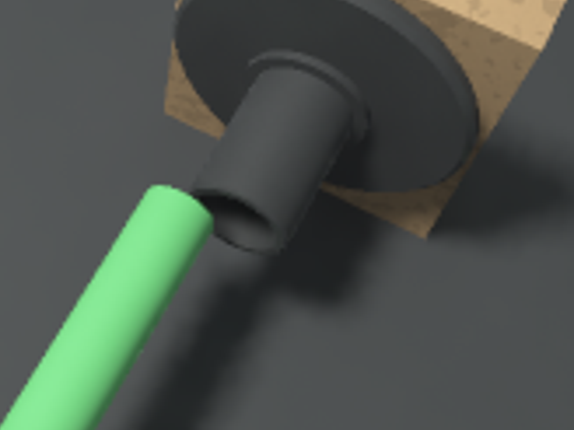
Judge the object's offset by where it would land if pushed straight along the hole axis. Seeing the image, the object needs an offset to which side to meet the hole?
The right
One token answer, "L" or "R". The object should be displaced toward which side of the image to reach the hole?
R
